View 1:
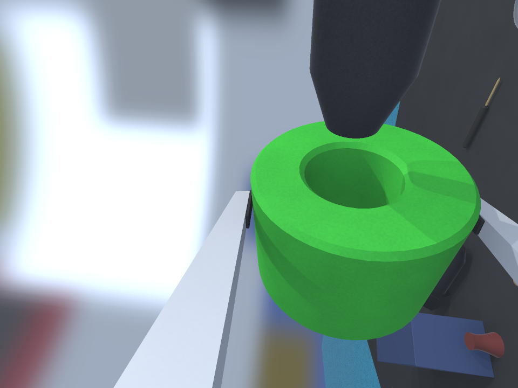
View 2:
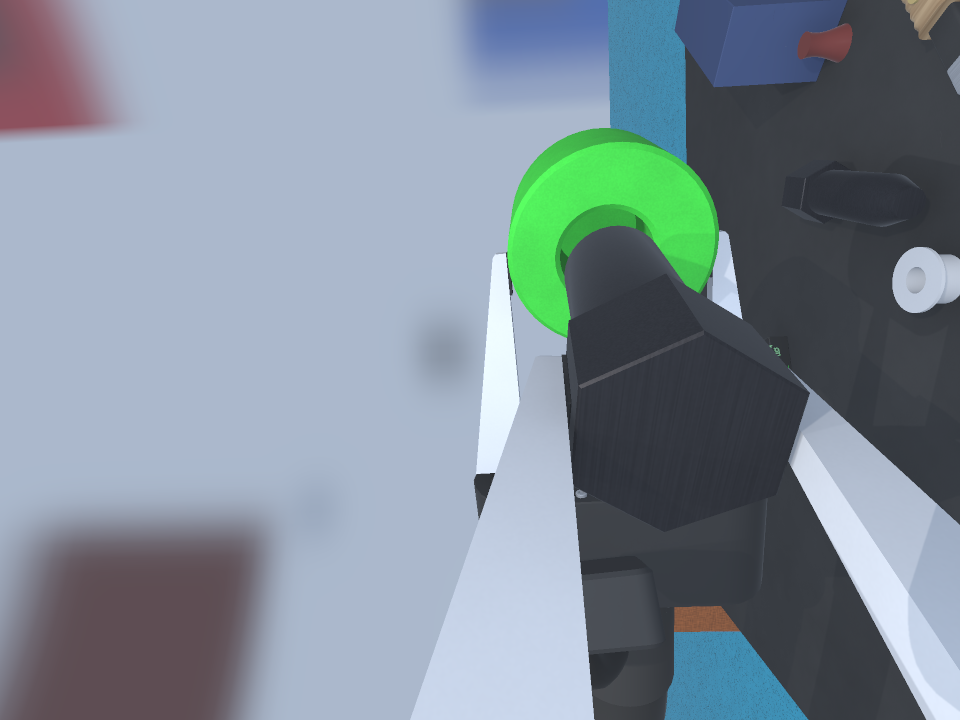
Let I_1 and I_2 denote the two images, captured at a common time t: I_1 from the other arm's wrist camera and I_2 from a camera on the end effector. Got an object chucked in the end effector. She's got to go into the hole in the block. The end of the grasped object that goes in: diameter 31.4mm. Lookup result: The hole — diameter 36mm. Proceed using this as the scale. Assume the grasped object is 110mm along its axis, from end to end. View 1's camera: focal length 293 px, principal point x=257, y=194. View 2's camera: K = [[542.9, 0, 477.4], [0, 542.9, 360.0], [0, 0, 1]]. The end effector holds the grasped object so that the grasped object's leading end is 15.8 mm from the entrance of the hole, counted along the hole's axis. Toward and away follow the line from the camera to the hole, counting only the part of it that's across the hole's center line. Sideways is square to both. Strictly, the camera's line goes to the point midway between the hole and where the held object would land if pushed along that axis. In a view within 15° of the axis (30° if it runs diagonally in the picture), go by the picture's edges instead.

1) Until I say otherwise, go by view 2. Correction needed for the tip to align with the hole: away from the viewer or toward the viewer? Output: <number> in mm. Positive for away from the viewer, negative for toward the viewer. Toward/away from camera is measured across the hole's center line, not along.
5.8
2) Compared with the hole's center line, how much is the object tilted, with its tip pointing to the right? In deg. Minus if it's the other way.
0
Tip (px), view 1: x=352, y=124
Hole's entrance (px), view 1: x=354, y=170
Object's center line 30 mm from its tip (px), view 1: x=369, y=27
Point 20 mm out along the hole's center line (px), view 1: x=364, y=121
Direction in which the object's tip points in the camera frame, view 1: [0.05, 0.74, 0.67]
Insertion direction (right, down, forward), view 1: [0.05, 0.74, 0.67]
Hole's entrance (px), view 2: x=607, y=257
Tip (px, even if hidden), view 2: x=606, y=256
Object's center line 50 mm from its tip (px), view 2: x=628, y=311
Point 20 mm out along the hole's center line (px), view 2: x=614, y=274
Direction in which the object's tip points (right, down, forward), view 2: [0.09, -0.47, 0.88]
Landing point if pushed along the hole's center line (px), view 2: x=601, y=244
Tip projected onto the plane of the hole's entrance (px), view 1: x=345, y=162
